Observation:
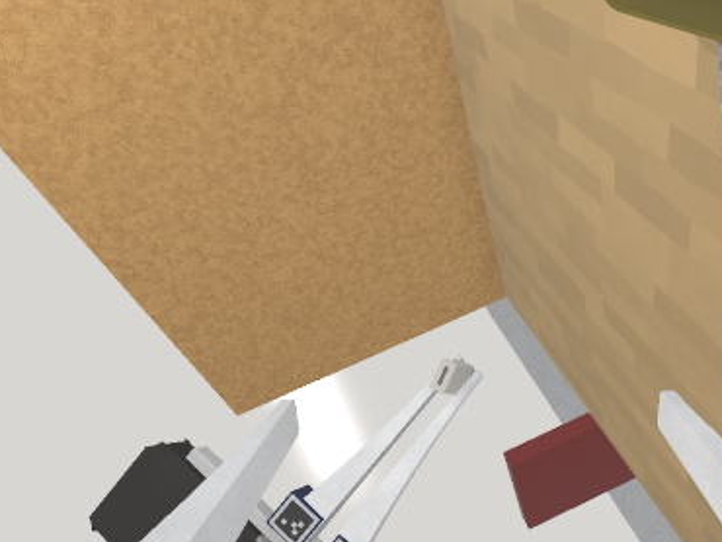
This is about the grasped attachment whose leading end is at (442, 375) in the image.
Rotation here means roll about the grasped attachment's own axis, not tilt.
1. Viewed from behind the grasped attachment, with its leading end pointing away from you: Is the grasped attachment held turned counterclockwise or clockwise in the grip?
clockwise
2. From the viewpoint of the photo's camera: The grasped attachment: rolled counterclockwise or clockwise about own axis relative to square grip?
counterclockwise
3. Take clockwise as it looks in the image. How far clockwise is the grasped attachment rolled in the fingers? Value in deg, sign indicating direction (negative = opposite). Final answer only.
-14.7
